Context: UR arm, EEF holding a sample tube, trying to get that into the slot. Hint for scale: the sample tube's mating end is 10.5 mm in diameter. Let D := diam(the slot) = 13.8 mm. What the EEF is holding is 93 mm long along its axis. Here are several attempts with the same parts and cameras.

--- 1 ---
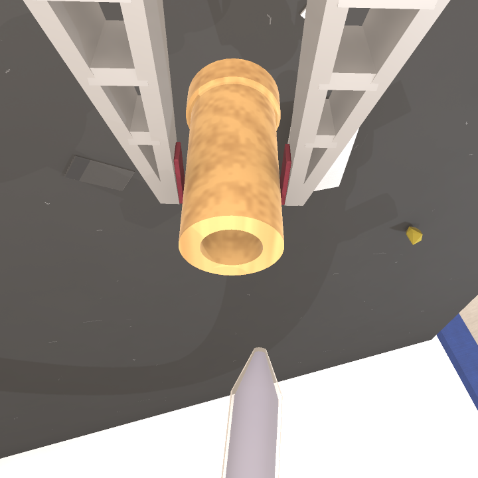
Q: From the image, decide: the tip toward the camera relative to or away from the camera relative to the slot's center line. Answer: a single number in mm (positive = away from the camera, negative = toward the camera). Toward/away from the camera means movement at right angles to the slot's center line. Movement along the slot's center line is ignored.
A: 11.1
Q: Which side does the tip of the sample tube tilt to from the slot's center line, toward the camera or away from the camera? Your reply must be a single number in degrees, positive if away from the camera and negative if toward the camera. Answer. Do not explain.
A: -0.7

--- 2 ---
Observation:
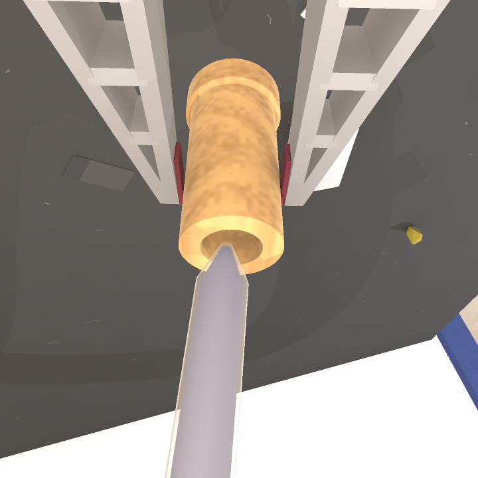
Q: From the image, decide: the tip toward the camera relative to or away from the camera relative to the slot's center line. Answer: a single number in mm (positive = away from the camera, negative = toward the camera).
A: -2.3
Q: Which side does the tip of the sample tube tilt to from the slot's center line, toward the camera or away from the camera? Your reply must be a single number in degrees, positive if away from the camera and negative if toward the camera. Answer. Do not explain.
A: 3.8
